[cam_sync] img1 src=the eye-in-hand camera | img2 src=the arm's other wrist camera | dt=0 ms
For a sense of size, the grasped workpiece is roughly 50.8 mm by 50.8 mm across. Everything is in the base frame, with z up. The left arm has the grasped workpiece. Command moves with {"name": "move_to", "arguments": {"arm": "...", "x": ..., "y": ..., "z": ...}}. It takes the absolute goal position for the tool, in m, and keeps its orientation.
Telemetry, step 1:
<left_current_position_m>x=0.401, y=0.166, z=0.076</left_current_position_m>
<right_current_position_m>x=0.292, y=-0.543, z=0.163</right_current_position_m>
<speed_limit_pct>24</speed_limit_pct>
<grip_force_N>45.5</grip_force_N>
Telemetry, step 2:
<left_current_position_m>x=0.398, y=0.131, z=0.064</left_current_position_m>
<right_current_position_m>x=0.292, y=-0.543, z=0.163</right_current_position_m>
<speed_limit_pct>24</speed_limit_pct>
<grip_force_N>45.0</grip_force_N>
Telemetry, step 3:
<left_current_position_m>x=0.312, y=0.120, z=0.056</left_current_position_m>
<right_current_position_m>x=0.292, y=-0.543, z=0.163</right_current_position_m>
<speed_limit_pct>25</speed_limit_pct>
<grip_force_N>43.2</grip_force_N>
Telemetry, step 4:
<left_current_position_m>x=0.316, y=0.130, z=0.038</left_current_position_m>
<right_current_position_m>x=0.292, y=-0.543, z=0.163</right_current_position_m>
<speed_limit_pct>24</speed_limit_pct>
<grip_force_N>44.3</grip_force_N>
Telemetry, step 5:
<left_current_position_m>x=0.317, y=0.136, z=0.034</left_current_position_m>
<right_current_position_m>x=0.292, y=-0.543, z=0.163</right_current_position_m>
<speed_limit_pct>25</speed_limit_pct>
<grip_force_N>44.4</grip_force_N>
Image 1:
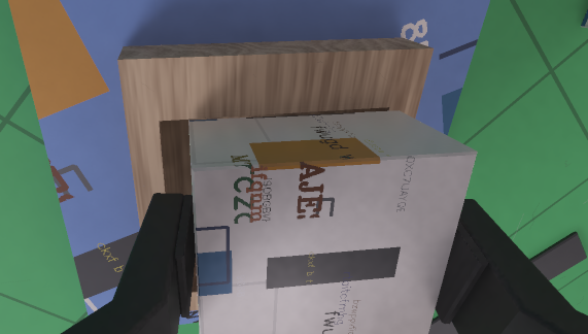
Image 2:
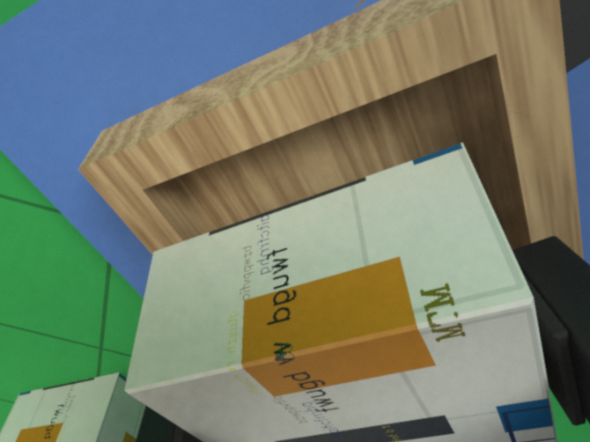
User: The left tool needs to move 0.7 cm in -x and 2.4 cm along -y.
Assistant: {"name": "move_to", "arguments": {"arm": "left", "x": 0.310, "y": 0.112, "z": 0.034}}
